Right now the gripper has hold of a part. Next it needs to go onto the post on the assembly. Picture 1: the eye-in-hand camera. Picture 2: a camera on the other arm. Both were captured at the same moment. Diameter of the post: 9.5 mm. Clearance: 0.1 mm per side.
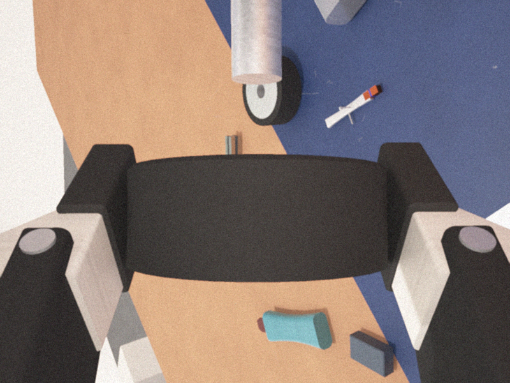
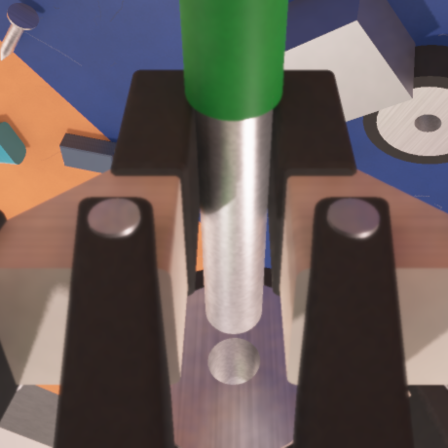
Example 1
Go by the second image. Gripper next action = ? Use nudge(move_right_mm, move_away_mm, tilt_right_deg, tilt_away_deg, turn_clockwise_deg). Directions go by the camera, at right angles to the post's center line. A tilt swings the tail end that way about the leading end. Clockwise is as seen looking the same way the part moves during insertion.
nudge(-0.1, 0.1, -3, 3, 0)
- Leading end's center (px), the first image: (256, 169)
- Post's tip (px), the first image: (256, 79)
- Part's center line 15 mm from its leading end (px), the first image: (257, 248)
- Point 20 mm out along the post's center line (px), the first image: (257, 184)
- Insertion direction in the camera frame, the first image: [-0.01, -1.00, -0.04]
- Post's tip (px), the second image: (233, 308)
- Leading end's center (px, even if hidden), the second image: (234, 360)
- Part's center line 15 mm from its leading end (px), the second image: (237, 402)
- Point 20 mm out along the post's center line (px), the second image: (233, 367)
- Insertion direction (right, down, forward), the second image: [0.00, -0.72, -0.69]
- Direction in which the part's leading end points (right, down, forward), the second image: [-0.05, -0.76, -0.64]
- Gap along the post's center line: 17 mm
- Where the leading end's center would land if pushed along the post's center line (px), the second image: (234, 309)
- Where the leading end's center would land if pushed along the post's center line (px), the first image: (256, 79)
